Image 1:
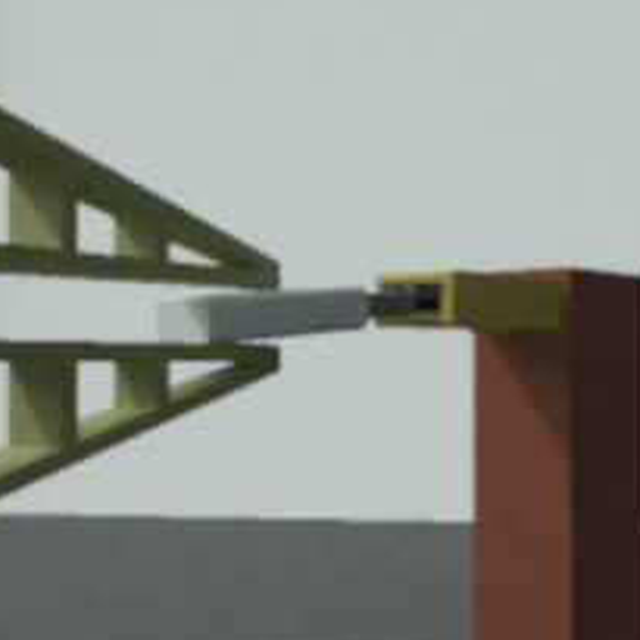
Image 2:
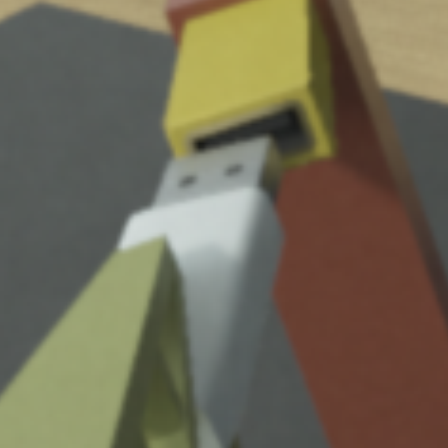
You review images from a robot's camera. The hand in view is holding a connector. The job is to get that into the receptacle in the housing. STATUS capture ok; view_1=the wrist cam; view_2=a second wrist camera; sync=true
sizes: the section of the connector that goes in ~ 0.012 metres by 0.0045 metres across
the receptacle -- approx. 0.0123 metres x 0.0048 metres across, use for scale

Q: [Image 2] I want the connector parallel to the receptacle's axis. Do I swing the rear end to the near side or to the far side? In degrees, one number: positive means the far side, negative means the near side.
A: -9
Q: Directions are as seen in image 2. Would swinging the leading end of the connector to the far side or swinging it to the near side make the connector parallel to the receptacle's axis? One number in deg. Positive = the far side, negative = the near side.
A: 9
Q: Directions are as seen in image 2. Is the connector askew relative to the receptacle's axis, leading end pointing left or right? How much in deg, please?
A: 7° right
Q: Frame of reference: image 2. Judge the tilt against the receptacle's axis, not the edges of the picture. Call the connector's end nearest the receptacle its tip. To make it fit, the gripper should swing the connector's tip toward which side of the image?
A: Left
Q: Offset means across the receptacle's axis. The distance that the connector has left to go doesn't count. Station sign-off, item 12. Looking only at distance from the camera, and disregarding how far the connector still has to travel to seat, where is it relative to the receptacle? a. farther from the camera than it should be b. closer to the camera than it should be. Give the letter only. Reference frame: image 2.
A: a
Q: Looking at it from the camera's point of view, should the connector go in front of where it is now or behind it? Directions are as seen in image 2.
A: front
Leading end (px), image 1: (390, 303)
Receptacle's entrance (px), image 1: (412, 298)
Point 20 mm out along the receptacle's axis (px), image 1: (339, 294)
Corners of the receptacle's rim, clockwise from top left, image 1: (383, 286), (442, 283), (442, 311), (383, 313)
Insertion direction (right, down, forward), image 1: [0.66, 0.00, 0.75]
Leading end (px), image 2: (227, 164)
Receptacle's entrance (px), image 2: (250, 141)
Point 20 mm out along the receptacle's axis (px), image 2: (244, 223)
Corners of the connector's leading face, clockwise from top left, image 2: (169, 159), (271, 134), (285, 170), (184, 193)
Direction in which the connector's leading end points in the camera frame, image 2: [0.15, -0.37, 0.92]
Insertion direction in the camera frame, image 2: [0.02, -0.23, 0.97]
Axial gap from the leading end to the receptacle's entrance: 2 mm
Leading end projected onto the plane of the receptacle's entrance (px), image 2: (228, 155)
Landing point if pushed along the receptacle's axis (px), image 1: (398, 303)
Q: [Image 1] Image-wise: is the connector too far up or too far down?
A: Too far down
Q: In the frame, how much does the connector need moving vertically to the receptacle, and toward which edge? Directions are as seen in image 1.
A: 1 mm, toward the top edge
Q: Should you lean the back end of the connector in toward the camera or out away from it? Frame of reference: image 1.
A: toward
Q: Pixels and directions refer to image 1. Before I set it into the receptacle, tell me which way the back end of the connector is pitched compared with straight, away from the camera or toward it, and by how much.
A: Away from the camera by 9°
